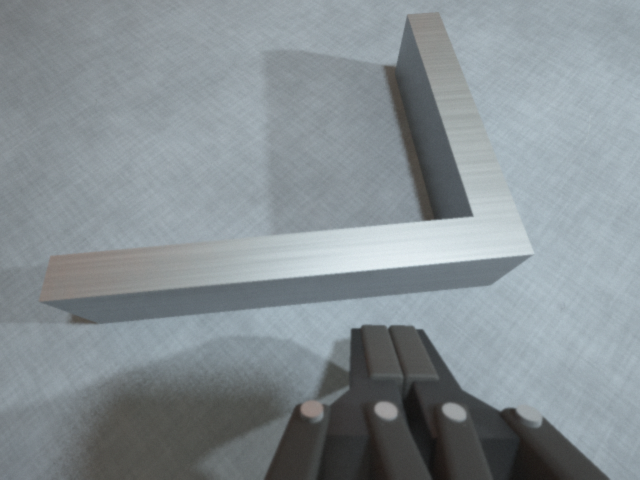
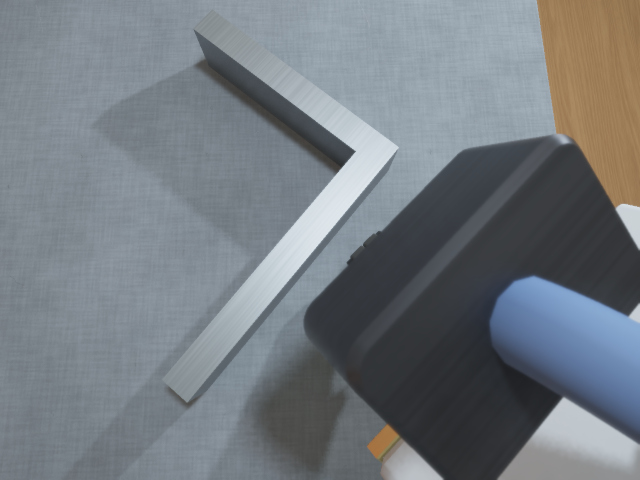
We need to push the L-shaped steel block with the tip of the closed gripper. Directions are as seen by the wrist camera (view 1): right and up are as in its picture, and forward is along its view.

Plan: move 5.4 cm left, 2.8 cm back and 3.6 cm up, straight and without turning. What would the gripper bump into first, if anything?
Nothing

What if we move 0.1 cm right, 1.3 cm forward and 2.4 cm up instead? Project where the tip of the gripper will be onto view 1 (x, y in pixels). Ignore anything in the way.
(382, 272)

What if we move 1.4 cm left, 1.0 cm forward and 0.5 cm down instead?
(339, 357)
